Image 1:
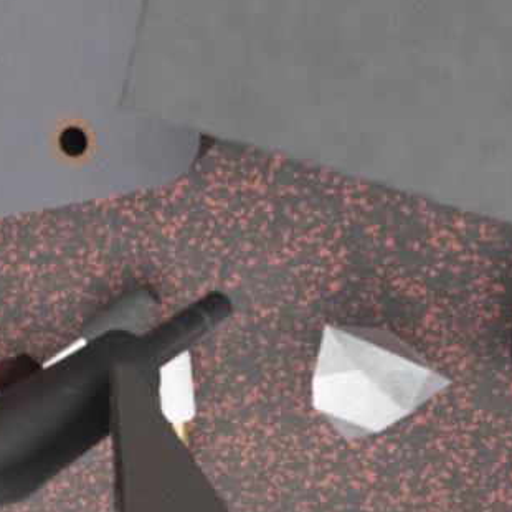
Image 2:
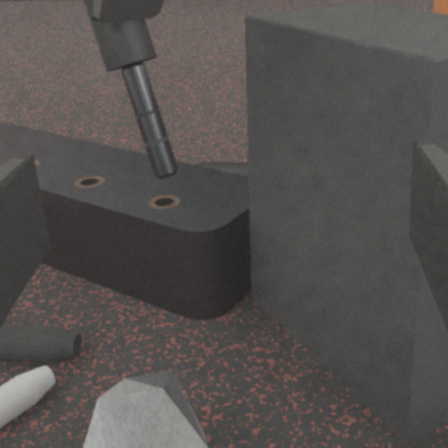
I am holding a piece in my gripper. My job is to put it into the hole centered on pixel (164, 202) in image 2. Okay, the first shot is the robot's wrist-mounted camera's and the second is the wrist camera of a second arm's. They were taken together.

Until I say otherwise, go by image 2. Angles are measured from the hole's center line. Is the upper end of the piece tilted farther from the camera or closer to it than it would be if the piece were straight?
farther

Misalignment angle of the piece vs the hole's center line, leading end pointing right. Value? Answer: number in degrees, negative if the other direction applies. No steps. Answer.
13

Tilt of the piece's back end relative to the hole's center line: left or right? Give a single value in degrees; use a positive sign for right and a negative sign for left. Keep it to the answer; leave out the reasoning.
-13

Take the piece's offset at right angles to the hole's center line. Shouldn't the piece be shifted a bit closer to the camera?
No
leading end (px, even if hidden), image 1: (219, 305)
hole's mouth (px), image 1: (73, 141)
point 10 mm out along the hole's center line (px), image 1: (57, 148)
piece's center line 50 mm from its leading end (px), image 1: (41, 425)
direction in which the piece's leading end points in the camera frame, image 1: [0.61, -0.35, 0.71]
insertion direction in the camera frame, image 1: [0.31, -0.36, 0.88]
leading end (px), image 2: (167, 176)
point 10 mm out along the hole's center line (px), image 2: (162, 174)
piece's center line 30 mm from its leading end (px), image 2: (131, 64)
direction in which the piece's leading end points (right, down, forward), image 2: [0.29, 0.95, 0.09]
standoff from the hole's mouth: 27.6 mm
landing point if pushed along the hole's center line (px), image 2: (174, 270)
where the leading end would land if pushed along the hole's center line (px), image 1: (238, 262)
